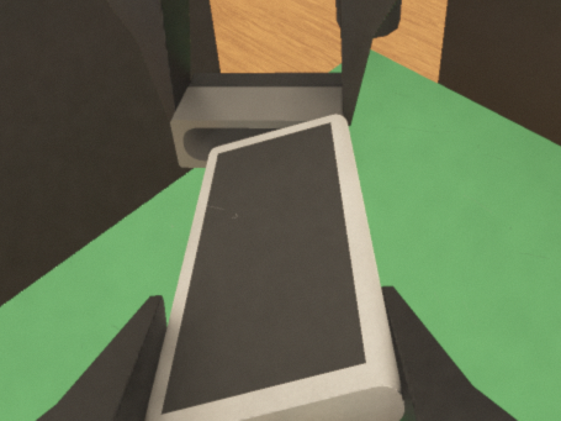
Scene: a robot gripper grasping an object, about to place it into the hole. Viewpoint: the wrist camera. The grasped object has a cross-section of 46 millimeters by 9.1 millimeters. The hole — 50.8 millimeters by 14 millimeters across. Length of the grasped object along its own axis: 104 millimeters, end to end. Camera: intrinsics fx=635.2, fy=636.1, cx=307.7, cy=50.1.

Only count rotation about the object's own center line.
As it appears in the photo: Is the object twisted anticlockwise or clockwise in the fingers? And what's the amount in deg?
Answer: 15° anticlockwise
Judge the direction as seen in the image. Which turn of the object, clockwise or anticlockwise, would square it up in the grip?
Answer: clockwise
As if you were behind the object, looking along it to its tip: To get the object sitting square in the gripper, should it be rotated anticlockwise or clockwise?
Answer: clockwise
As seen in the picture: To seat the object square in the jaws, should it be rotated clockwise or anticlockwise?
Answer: clockwise
